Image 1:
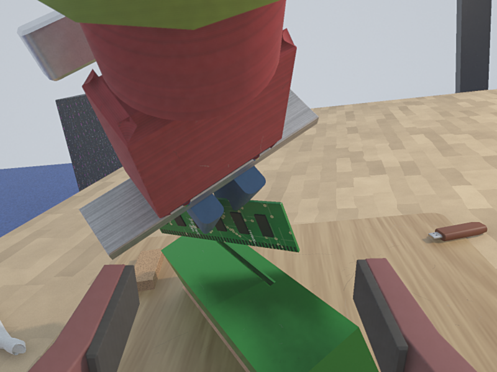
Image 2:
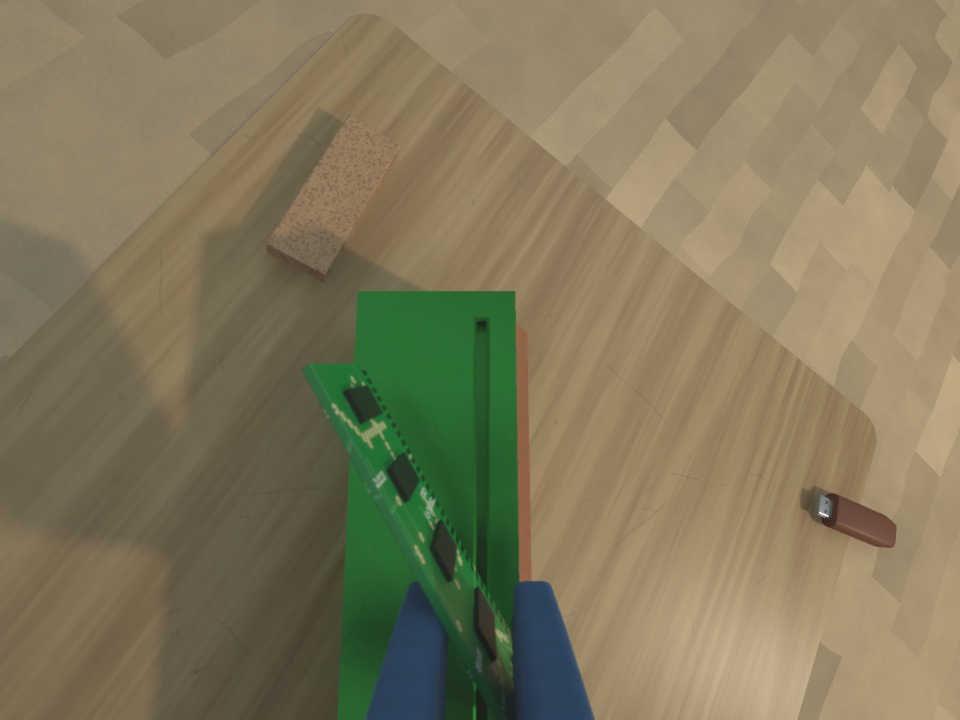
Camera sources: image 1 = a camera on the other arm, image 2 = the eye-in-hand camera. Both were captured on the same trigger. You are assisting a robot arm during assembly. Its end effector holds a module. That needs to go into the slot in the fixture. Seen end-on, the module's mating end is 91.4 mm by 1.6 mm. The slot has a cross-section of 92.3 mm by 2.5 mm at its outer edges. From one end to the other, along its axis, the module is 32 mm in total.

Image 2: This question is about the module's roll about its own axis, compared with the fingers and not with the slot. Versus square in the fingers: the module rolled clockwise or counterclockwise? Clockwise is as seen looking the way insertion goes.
counterclockwise
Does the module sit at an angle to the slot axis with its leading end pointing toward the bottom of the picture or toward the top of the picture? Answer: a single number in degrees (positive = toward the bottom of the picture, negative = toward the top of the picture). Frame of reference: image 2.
-10
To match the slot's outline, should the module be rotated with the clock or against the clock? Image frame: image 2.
with
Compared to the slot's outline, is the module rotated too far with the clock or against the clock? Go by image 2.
against
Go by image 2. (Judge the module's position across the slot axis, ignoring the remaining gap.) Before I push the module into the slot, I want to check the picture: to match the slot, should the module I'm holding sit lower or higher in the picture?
higher
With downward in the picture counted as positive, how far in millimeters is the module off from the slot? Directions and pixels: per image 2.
+8.1 mm
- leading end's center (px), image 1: (223, 241)
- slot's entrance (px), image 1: (231, 250)
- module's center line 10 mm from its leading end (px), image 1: (217, 228)
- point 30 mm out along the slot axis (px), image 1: (208, 209)
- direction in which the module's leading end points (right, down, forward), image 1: [0.32, 0.77, 0.55]
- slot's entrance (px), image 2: (481, 513)
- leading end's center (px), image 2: (467, 562)
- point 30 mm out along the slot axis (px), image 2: (481, 533)
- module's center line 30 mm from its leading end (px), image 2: (463, 644)
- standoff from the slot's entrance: 12.9 mm
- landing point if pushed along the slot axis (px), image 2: (469, 550)
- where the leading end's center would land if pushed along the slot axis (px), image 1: (233, 258)
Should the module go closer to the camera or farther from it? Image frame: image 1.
Farther
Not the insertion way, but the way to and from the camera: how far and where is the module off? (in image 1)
8.5 mm too close to the camera
